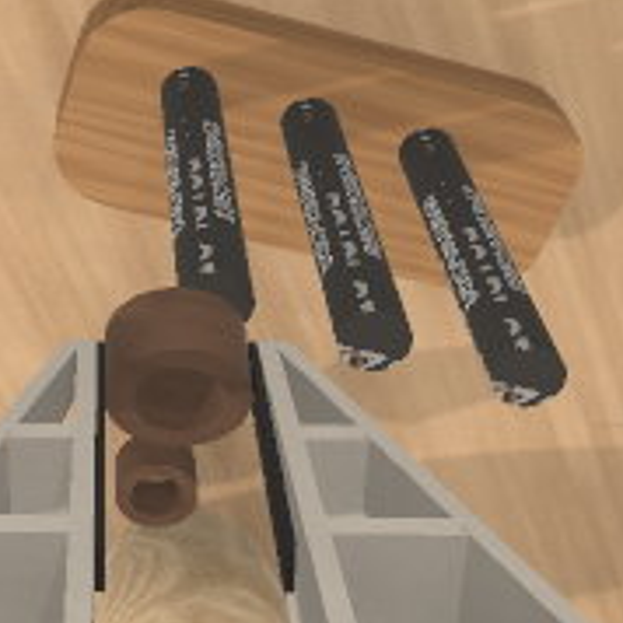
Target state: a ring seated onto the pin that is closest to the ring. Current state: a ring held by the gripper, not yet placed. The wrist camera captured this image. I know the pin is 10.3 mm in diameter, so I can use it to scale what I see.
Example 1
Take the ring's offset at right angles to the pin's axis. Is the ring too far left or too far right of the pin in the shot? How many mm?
Left, 6 mm
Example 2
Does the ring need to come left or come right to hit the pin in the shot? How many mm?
Right, 6 mm
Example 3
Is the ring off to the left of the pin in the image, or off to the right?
It's off to the left.
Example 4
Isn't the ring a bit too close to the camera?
Yes
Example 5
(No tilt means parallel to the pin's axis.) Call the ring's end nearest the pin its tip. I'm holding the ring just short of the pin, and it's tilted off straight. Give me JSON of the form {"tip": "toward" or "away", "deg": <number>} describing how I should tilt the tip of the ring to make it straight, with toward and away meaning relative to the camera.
{"tip": "away", "deg": 10}
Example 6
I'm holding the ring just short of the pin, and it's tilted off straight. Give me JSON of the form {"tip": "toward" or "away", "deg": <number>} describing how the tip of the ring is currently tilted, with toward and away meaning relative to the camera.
{"tip": "toward", "deg": 10}
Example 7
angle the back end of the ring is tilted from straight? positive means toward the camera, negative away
-10°
